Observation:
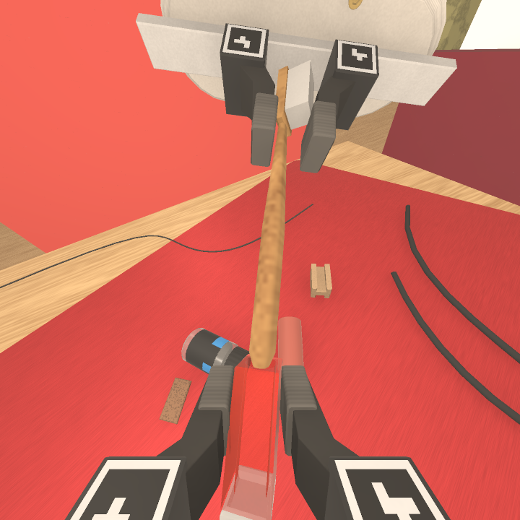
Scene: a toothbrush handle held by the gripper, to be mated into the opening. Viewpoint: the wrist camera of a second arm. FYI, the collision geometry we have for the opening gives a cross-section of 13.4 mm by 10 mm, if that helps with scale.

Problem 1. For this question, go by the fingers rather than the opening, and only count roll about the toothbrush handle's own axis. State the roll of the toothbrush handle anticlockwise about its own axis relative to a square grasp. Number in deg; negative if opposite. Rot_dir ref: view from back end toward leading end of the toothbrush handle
-28
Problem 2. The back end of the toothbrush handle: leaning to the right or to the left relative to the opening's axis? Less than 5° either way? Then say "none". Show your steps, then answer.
Leading end at (261, 366)
50 mm back along its center line: (274, 216)
If it were straight, that would be at (272, 213)
The difference has a component of 2.2 px to the right
At about 2.8 px/mm, that's 2.2 / 2.8 = 0.8 mm
Its back end leans asin(0.8 / 50) = 1° that way, so its leading end points to the left
So: none
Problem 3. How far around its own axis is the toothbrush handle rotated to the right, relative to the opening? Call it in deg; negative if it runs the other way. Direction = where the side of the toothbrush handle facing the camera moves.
-14
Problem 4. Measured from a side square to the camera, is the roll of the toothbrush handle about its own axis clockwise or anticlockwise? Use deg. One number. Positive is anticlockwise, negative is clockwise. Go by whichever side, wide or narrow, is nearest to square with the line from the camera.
-23
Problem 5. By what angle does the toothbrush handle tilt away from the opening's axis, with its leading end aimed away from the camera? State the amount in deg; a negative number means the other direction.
-3
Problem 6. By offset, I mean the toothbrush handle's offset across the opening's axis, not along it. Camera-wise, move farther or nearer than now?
Farther
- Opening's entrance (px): (261, 361)
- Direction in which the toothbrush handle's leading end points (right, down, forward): [-0.10, 0.97, -0.23]
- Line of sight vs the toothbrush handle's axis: 76°
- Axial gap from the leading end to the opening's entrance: 0.9 mm
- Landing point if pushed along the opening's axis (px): (260, 369)
